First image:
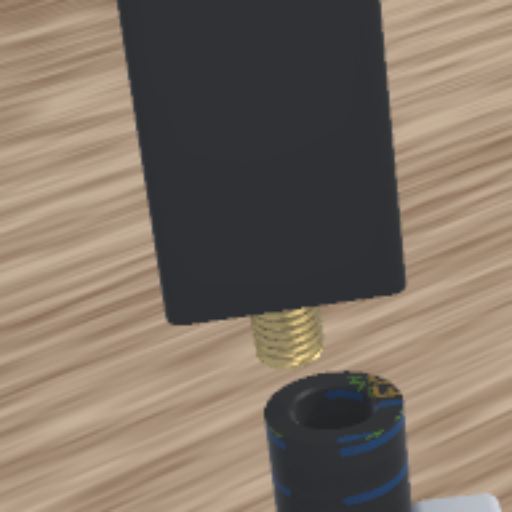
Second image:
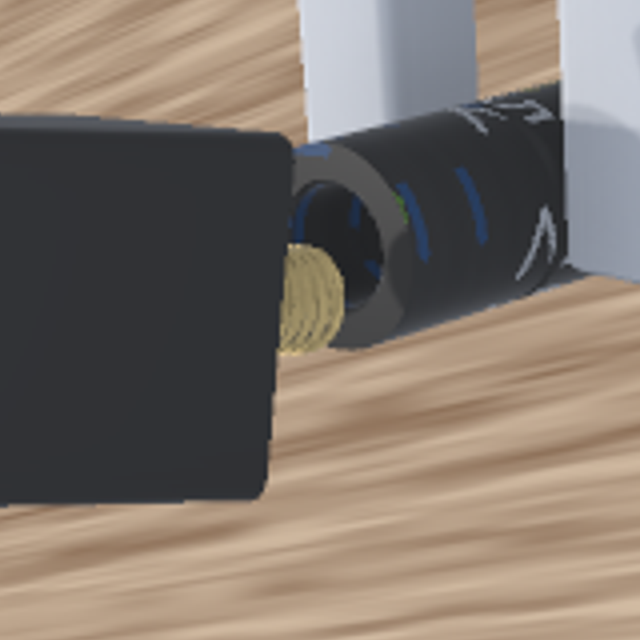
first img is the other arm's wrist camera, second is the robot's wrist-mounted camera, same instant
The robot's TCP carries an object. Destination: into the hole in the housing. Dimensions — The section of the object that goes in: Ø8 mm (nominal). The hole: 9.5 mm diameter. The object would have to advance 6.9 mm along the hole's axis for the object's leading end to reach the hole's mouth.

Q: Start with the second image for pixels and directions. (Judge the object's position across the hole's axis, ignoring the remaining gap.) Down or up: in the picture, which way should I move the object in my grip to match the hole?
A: up
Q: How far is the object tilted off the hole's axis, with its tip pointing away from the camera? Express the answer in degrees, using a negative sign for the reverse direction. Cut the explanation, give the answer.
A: 5
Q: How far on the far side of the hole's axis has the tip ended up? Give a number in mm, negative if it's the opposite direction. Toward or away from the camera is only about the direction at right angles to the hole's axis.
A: -3.3
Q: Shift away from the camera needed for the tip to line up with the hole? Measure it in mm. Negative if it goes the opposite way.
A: 3.3
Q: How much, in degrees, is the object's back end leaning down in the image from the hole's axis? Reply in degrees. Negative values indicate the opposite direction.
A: -12
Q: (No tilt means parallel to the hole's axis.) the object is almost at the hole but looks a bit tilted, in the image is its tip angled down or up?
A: its tip is angled down.
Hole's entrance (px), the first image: (333, 405)
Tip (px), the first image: (290, 348)
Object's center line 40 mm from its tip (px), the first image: (249, 23)
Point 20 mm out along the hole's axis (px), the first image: (317, 242)
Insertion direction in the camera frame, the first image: [0.09, 0.94, 0.32]
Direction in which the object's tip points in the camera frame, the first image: [0.08, 0.85, 0.52]
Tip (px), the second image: (307, 299)
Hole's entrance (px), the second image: (332, 247)
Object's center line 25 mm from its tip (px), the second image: (37, 299)
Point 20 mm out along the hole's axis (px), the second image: (128, 305)
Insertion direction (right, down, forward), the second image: [0.82, -0.22, 0.53]
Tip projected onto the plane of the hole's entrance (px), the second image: (374, 279)
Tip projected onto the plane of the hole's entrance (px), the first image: (296, 401)
